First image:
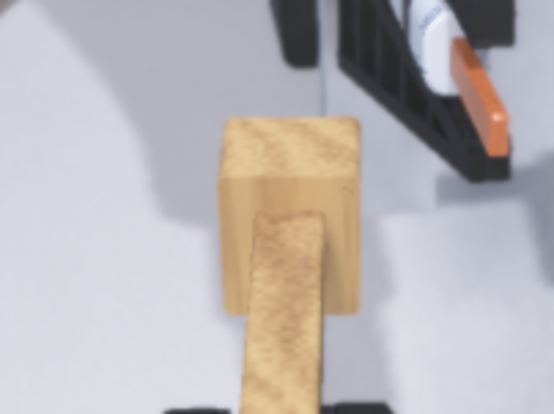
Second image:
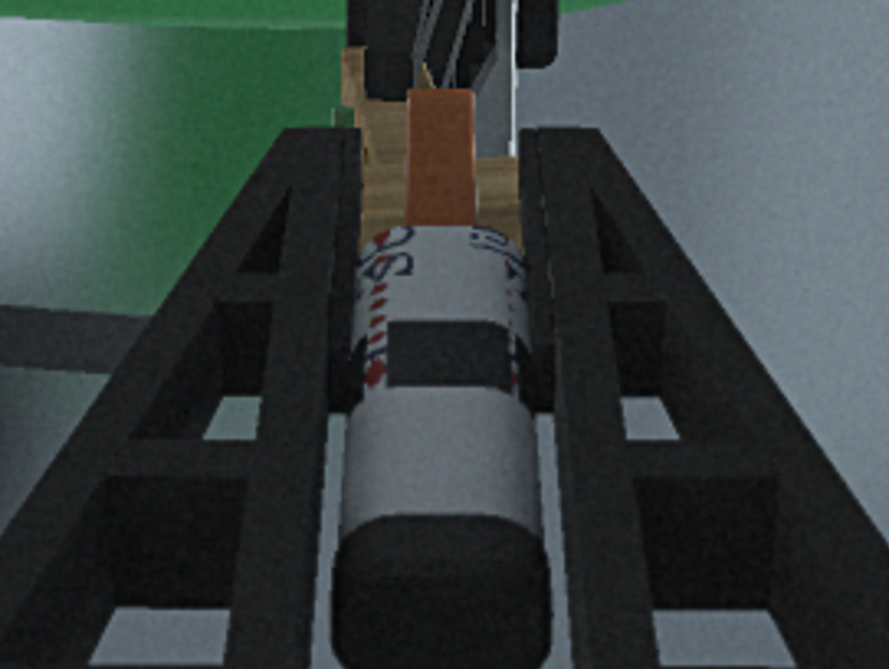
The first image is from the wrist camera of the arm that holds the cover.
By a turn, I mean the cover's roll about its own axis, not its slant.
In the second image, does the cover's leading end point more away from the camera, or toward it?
Toward
